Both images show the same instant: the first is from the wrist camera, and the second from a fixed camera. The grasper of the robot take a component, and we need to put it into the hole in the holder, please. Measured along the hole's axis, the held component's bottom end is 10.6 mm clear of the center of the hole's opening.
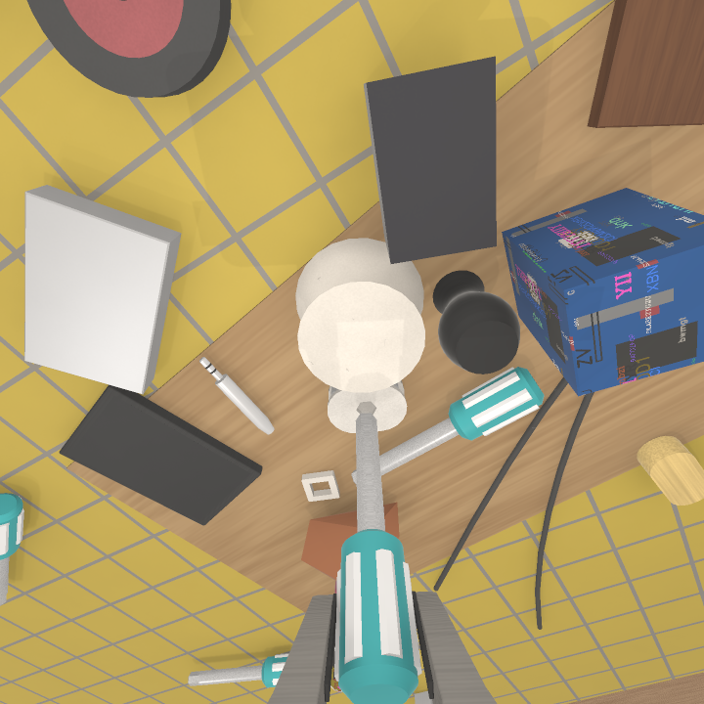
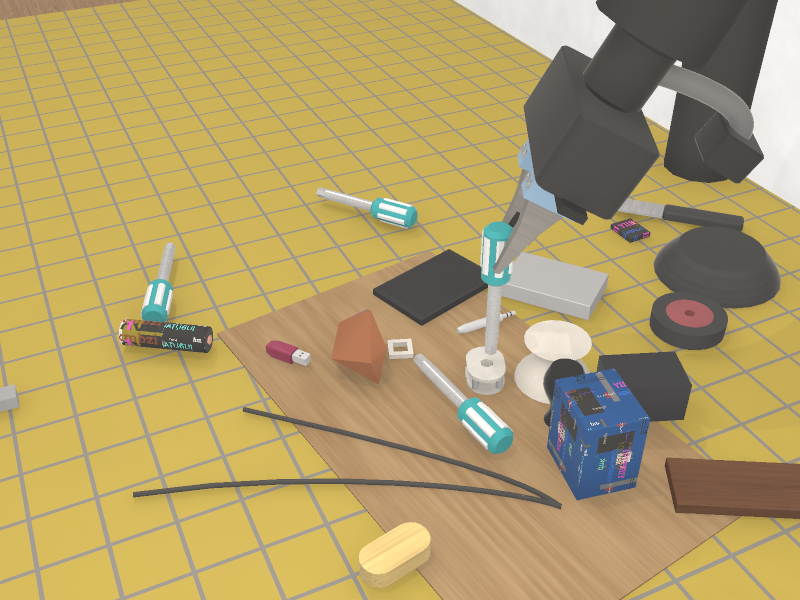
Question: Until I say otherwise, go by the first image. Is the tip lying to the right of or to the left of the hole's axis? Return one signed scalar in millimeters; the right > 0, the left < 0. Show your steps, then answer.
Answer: Tip at [366, 419], hole at [366, 408]
Gap along the axis ≈ 10.6 mm
Pushed straight in, it lands at [365, 405]
Its miss has a component of 0.9 px to the left
Scale that way ≈ 2.06 px/mm
Offset = 0.9 / 2.06 = 0.4 mm
Answer: -0.4
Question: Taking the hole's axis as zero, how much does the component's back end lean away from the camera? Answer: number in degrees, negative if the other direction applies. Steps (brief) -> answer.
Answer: If it were straight, the component would be seen about 40° from end-on
It's seen about 40° from end-on
Its back end leans 40 - 40 = 0°
Answer: 0
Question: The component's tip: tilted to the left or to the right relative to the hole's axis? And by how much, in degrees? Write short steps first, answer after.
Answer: Tip at [366, 419]
50 mm back along its center line: [370, 508]
If it were straight, that would be at [370, 508]
The difference has a component of 0.0 px to the right
At about 2.74 px/mm, that's 0.0 / 2.74 = 0.0 mm
Its back end leans asin(0.0 / 50) = 0° that way
Answer: 0 degrees
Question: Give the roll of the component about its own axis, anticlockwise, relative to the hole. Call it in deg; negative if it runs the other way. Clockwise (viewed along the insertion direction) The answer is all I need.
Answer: -4
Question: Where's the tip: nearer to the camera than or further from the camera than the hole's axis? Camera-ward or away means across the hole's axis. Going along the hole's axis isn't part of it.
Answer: Nearer
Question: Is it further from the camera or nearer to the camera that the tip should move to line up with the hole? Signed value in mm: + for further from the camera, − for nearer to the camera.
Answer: 2.4
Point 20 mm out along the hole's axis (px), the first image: [367, 437]
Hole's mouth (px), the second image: [486, 362]
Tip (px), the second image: [490, 351]
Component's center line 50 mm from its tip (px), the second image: [494, 296]
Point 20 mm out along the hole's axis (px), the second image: [488, 342]
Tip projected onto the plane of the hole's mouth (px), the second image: [489, 362]
